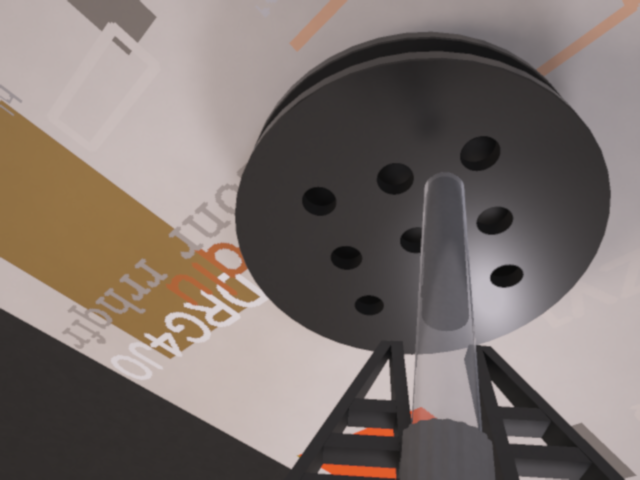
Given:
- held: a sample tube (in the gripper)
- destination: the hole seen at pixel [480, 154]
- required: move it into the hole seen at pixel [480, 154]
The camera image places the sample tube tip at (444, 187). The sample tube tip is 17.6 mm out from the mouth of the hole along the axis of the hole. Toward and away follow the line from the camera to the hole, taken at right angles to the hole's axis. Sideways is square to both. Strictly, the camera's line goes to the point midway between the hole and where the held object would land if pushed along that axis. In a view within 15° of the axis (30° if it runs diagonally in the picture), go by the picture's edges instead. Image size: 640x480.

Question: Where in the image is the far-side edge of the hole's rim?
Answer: (484, 169)

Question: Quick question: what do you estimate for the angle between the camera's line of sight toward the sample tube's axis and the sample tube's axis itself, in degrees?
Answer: 31°

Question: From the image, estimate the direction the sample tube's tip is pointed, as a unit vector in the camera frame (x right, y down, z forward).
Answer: [0.21, -0.61, 0.77]

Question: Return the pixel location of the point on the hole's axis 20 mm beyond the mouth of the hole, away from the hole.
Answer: (495, 193)

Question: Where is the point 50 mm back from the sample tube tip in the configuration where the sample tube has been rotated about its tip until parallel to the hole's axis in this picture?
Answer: (483, 351)

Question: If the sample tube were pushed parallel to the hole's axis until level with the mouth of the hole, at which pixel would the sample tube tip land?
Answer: (436, 153)

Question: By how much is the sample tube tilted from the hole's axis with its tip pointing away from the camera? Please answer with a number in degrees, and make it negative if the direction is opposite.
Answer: 3

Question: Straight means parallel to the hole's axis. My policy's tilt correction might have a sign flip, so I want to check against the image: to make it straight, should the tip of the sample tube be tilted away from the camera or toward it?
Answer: The tip should be tilted toward the camera.

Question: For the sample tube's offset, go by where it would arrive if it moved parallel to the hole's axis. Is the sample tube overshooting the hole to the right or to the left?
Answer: left

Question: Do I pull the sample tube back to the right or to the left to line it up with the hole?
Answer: right

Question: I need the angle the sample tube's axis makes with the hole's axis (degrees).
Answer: 7°
